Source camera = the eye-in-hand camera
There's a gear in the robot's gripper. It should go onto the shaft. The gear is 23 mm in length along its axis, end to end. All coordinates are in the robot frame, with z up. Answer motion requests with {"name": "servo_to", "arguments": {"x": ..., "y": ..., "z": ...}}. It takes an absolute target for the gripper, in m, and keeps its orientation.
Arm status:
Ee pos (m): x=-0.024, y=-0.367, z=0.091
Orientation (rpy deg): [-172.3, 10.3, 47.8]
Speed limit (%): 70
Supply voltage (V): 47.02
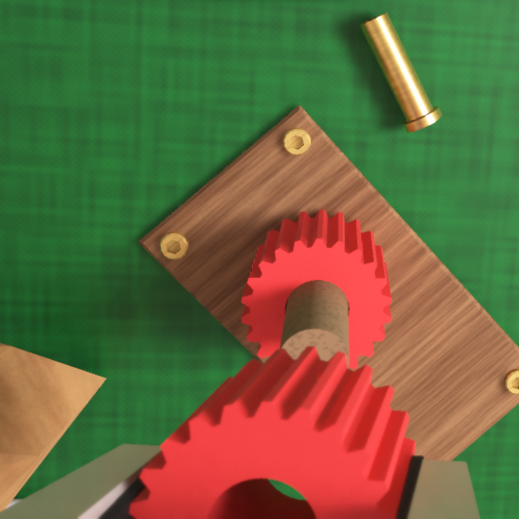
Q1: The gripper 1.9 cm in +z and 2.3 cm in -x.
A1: {"name": "servo_to", "arguments": {"x": -0.047, "y": -0.367, "z": 0.110}}
